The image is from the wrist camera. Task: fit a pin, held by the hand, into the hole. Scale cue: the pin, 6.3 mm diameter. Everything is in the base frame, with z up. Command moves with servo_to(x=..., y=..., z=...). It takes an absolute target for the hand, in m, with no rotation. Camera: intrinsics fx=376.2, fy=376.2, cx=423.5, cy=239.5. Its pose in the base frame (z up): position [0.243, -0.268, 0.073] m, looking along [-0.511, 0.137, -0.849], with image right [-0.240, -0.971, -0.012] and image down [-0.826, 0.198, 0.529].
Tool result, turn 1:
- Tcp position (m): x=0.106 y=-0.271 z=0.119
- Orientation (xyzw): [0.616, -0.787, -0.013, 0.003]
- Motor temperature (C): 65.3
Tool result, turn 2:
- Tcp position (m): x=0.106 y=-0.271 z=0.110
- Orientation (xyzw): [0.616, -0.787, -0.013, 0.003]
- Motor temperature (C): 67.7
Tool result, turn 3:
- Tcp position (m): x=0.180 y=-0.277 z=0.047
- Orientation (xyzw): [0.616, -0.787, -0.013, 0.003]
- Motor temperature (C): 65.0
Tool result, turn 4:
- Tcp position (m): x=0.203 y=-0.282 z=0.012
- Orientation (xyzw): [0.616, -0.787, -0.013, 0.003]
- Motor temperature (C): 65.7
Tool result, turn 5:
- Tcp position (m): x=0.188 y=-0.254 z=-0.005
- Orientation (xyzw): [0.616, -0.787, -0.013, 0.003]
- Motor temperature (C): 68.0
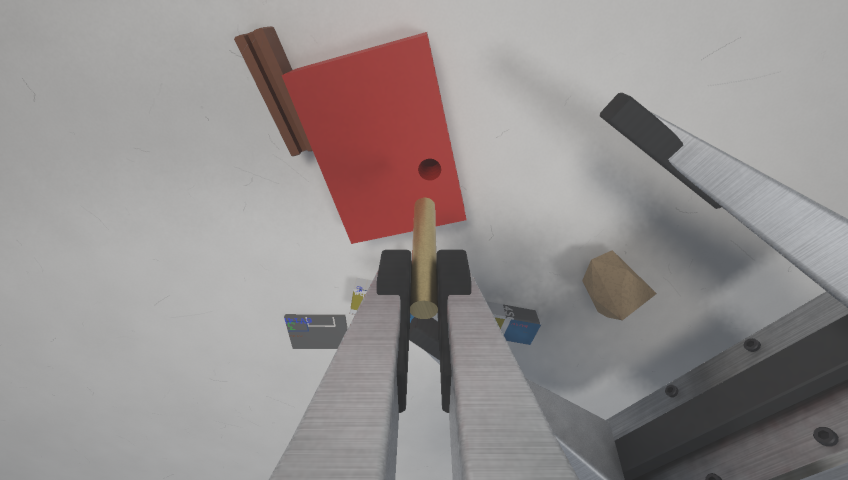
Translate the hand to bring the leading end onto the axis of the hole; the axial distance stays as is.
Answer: servo_to(x=0.188, y=-0.256, z=-0.005)
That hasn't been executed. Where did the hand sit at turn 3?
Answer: x=0.180 y=-0.277 z=0.047
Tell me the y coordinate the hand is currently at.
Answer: -0.254 m
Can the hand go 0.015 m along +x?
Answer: servo_to(x=0.203, y=-0.254, z=-0.005)
